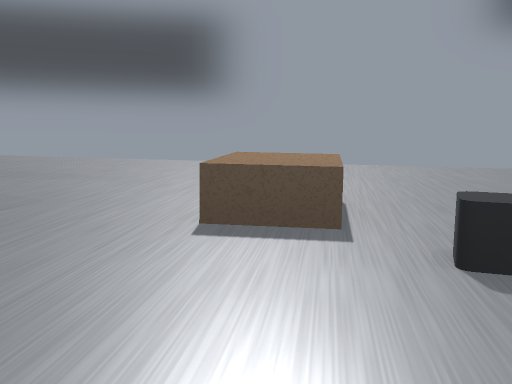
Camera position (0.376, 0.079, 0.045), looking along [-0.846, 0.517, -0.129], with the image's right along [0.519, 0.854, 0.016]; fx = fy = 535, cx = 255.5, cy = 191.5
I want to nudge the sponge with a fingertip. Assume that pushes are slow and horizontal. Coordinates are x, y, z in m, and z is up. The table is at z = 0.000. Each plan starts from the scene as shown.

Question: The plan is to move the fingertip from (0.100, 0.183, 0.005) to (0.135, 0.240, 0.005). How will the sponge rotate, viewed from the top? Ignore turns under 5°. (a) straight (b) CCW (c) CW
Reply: c

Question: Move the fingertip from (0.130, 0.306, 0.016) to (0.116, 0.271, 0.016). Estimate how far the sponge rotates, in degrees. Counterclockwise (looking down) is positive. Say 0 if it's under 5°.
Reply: 24

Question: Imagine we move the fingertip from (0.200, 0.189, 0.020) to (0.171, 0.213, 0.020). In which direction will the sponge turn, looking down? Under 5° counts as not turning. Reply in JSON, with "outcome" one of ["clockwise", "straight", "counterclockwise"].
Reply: {"outcome": "straight"}

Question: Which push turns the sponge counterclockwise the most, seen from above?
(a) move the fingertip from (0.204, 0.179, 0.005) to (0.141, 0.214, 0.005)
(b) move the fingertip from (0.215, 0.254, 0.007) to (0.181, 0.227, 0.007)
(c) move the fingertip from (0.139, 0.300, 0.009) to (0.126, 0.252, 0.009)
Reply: (c)
